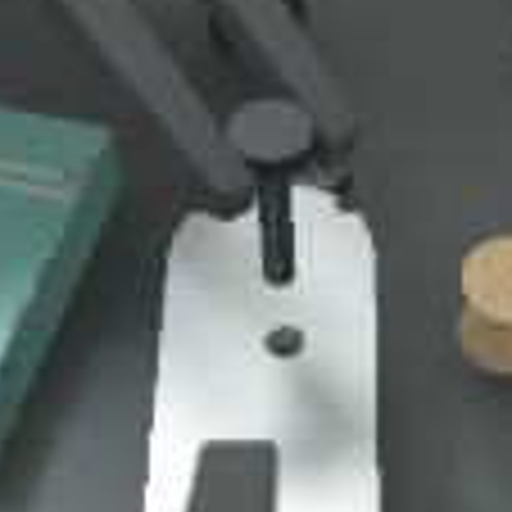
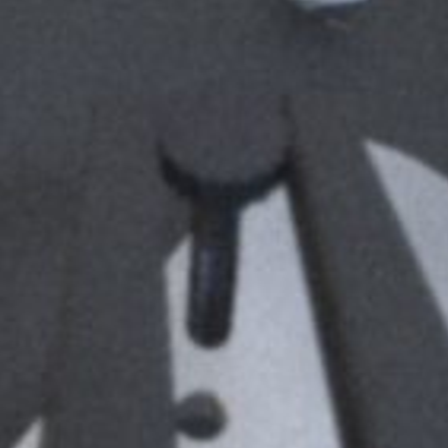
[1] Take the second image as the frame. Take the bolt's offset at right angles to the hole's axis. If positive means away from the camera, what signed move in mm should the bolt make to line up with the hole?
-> +0.8 mm
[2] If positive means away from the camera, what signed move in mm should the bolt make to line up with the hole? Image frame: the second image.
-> +0.8 mm
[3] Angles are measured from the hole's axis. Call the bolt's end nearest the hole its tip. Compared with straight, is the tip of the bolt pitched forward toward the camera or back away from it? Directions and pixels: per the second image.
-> The tip is pitched back away from the camera.
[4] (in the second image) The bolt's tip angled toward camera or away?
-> away
